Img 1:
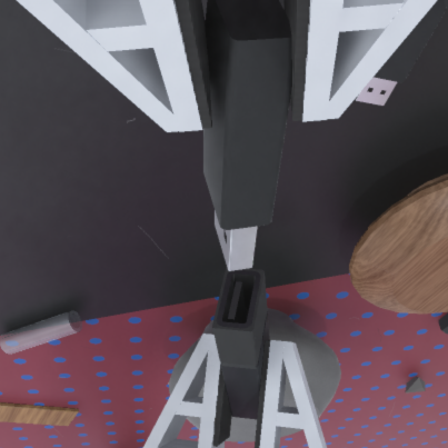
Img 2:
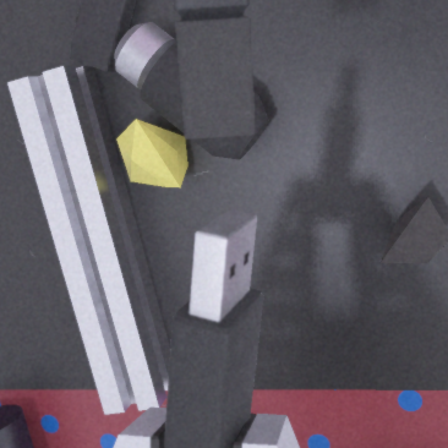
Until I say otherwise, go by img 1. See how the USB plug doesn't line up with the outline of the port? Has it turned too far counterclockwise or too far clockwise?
counterclockwise
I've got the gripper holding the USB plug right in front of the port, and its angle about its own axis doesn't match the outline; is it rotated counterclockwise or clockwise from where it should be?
It's rotated 24° counterclockwise from where it should be.
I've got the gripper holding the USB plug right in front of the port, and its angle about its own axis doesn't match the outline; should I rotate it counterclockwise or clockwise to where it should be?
Rotate it 24° clockwise.
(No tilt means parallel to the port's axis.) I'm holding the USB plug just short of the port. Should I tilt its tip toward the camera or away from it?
Toward the camera.
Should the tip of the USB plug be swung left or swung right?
It should be swung right.
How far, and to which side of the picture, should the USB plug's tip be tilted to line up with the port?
8° to the right
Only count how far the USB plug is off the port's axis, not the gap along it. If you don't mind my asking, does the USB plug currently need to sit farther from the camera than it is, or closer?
closer
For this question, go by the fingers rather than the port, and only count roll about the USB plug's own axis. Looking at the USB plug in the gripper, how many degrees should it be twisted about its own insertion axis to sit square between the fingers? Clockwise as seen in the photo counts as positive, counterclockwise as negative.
12°
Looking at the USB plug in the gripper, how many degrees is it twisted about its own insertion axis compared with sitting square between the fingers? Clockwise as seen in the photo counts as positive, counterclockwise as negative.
-12°
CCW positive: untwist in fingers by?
-12°
